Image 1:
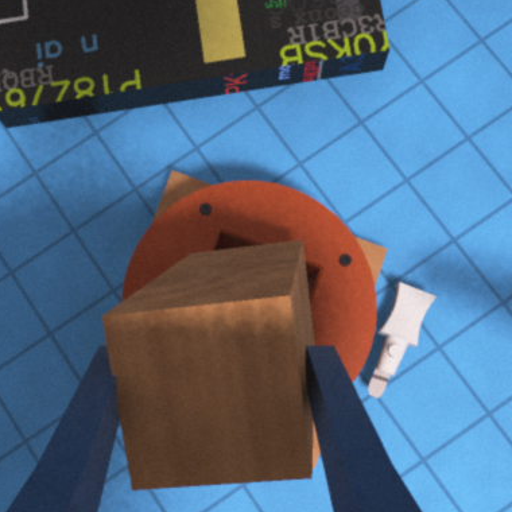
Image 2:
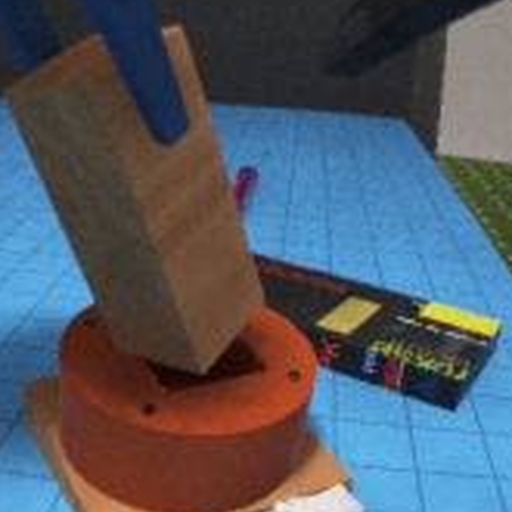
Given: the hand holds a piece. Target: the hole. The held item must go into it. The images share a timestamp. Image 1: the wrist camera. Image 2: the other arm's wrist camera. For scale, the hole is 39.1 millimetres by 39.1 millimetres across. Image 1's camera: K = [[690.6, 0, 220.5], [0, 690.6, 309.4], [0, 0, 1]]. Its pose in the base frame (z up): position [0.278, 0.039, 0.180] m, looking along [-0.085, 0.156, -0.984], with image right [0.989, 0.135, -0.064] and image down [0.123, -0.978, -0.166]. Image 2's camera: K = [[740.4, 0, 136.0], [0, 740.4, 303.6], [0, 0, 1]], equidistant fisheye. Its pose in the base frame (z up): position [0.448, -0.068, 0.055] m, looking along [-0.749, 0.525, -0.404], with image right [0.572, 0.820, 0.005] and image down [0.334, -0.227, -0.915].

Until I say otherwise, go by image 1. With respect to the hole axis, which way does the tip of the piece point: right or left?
Right

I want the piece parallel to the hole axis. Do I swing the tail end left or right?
Right

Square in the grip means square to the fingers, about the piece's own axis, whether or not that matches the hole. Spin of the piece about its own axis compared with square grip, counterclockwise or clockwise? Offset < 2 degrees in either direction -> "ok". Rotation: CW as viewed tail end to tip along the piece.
Counterclockwise

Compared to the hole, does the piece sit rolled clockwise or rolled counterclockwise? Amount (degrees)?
Counterclockwise, 27 degrees

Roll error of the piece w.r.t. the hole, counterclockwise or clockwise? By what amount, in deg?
Counterclockwise, 27 degrees

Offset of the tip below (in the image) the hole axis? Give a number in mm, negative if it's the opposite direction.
2.5

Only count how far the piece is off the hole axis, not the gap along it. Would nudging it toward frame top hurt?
No

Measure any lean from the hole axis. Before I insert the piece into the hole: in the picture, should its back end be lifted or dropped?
Lifted

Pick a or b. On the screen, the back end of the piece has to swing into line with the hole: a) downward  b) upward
b
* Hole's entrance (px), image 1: (253, 299)
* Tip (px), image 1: (253, 302)
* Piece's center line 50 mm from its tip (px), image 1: (236, 337)
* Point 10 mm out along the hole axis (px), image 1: (255, 295)
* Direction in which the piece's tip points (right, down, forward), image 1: [0.14, -0.21, 0.97]
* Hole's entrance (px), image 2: (194, 348)
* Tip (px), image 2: (190, 325)
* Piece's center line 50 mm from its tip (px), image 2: (145, 203)
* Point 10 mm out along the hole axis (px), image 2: (197, 325)
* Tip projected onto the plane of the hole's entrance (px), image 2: (187, 350)
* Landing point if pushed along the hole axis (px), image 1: (250, 306)

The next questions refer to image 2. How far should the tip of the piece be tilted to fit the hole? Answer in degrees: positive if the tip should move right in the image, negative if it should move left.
-21°

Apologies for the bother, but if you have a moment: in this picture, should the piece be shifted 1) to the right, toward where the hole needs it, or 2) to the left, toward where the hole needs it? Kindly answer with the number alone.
1

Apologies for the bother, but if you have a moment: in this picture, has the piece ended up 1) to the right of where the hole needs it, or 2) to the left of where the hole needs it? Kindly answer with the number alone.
2
